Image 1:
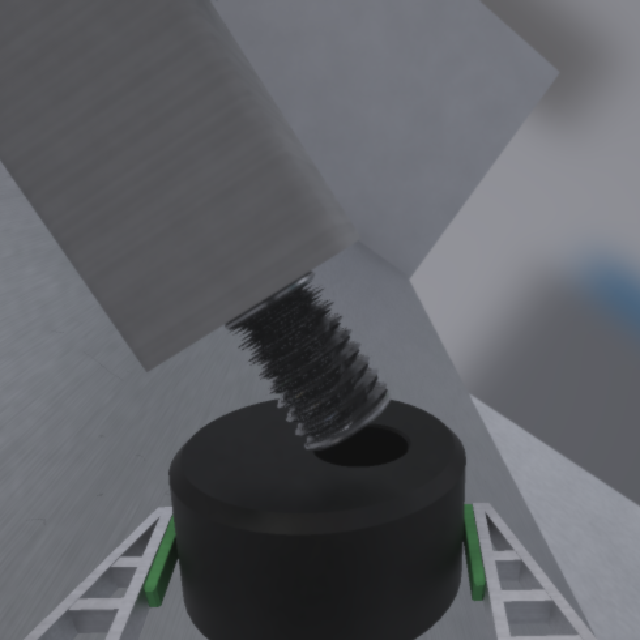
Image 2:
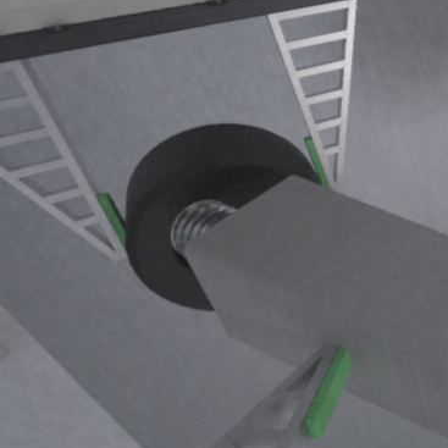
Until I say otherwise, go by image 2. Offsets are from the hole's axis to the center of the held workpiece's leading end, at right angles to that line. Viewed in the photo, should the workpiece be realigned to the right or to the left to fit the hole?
Right
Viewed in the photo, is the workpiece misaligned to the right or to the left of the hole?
Left
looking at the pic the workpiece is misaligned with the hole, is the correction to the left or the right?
to the right
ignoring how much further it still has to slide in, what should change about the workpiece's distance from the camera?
make it farther
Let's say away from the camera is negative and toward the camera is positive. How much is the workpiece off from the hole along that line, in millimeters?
+12.2 mm
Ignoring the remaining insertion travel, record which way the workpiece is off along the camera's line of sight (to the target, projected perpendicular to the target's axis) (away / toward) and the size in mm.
Toward, 12.2 mm
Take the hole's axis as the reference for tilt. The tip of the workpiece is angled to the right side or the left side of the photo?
It is angled to the left side.
